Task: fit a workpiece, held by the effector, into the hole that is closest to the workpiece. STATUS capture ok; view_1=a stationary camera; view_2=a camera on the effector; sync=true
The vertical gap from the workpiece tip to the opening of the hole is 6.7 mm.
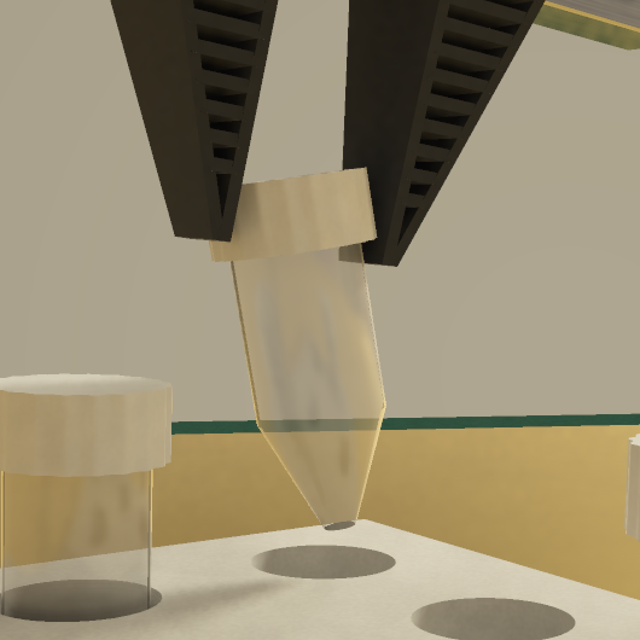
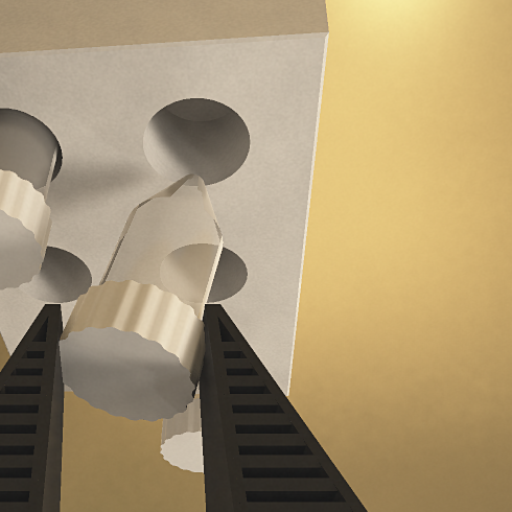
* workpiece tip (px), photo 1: [340, 525]
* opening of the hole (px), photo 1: [323, 561]
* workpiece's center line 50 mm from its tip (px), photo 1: [288, 209]
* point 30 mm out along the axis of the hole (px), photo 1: [328, 375]
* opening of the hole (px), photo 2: [195, 144]
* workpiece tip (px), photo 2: [193, 183]
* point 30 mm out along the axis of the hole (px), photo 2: [188, 244]
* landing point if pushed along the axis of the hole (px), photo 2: [194, 163]
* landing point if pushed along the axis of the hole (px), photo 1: [339, 567]

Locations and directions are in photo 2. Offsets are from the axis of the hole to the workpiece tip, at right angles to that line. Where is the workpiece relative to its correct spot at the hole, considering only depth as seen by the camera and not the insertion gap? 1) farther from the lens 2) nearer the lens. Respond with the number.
1

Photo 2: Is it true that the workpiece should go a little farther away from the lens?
No

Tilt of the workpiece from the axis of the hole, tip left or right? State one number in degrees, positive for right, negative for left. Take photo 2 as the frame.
10

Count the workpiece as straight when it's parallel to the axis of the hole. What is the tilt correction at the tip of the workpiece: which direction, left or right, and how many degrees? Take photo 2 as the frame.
Left, 10°

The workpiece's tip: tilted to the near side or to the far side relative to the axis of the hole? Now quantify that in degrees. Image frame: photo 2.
far side, 3°

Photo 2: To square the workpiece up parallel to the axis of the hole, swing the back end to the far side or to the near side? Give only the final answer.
far side

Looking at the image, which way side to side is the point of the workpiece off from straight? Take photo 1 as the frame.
Right

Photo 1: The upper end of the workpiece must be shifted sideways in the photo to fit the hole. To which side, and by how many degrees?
Right, 10°
